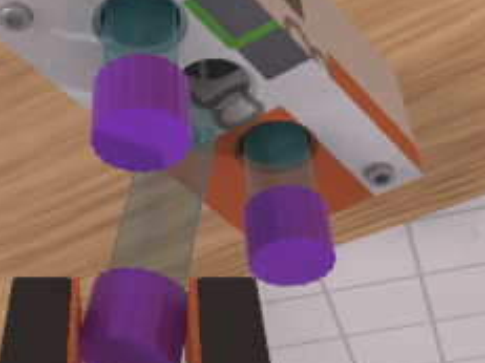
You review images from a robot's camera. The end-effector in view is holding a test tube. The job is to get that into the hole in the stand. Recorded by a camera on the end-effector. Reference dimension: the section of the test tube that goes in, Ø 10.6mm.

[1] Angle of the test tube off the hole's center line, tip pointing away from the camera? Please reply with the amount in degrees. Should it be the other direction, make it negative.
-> -1
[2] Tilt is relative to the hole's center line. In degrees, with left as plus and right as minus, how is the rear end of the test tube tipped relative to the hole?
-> +13°
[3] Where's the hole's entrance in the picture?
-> [212, 90]
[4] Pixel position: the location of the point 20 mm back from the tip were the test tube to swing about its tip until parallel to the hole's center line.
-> [189, 229]
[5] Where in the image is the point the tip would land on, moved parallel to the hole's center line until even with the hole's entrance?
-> [182, 91]
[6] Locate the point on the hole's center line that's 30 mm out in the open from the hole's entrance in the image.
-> [226, 254]
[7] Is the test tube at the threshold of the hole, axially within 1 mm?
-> no
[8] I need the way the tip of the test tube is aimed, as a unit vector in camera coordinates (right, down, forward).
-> [0.21, -0.70, 0.68]
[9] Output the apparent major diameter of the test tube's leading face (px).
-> 62
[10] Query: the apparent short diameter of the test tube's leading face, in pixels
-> 38
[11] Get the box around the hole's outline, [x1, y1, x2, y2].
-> [174, 63, 250, 115]
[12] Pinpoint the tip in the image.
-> [183, 119]
